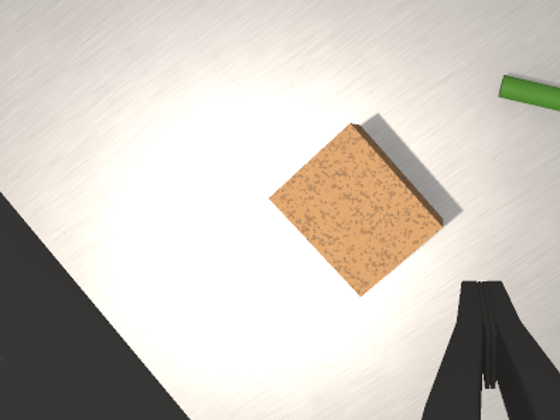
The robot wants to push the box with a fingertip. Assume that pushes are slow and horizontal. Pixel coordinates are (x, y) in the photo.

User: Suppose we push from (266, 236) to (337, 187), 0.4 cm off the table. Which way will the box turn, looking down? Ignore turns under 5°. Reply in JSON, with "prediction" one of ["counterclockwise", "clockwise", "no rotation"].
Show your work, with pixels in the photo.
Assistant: In the photo, it goes mostly right.
The center of mass is at (360, 209).
The push's line passes above the center of mass.
Pushing right, above the center of mass, turns it clockwise.
Answer: {"prediction": "clockwise"}
